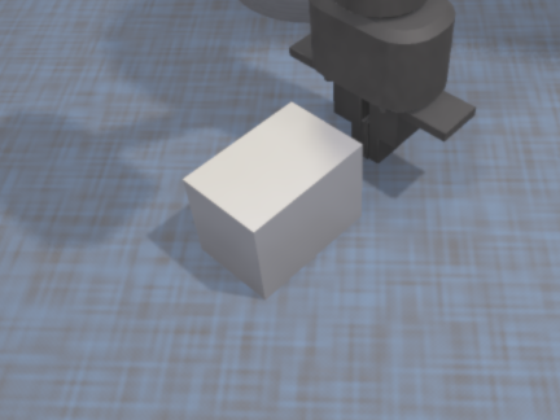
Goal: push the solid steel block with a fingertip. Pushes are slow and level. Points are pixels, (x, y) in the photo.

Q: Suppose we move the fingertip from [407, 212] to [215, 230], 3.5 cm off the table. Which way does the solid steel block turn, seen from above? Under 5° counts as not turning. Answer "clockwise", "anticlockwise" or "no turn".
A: clockwise

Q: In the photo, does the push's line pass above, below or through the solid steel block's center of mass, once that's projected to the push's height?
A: Below it
